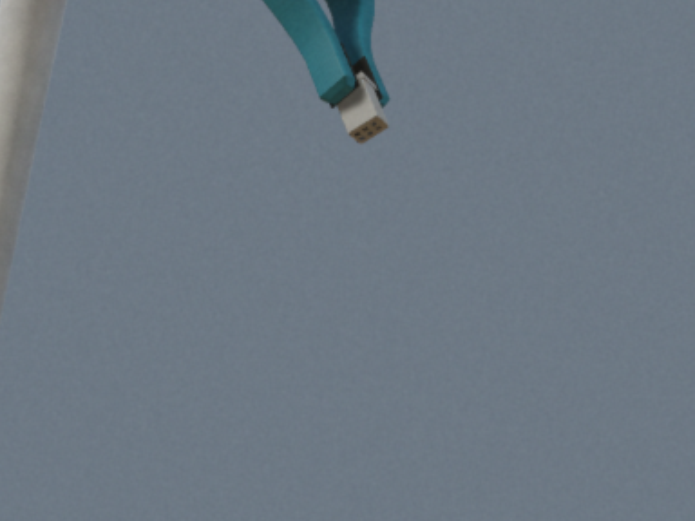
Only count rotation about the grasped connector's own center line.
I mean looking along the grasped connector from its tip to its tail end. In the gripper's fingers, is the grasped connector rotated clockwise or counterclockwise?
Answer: clockwise
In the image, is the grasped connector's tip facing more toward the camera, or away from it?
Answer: toward
